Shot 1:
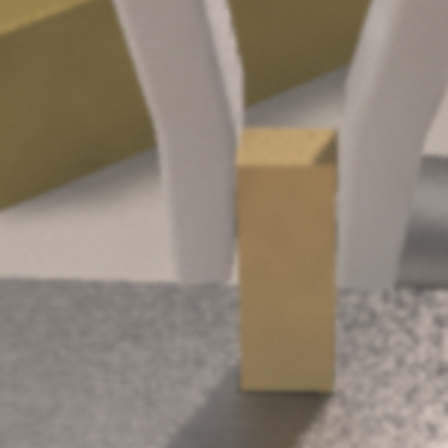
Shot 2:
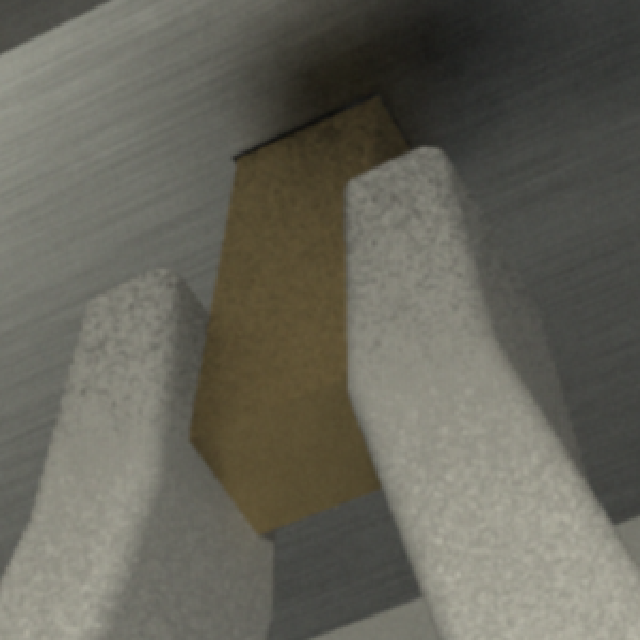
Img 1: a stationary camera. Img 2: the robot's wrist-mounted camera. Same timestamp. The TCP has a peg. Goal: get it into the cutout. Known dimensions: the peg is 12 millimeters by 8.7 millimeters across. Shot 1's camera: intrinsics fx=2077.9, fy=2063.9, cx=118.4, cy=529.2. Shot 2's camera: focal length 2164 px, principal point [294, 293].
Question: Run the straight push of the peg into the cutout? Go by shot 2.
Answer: Yes. It's lined up and straight, so push it straight in.
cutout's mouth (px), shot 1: [287, 372]
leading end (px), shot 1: [288, 370]
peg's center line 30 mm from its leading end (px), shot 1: [287, 172]
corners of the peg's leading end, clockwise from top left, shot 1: [245, 351], [335, 352], [333, 391], [240, 389]
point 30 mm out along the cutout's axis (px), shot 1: [291, 177]
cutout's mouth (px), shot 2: [333, 170]
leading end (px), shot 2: [335, 172]
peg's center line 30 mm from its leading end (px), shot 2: [309, 421]
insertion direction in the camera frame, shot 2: [0.04, -0.58, 0.81]
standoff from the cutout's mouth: 0.4 mm
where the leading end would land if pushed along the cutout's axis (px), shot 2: [335, 170]
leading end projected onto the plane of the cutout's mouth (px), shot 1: [288, 373]
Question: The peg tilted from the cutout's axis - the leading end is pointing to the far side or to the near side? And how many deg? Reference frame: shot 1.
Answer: near side, 1 degree
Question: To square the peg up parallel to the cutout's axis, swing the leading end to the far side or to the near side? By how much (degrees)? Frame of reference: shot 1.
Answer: far side, 1 degree
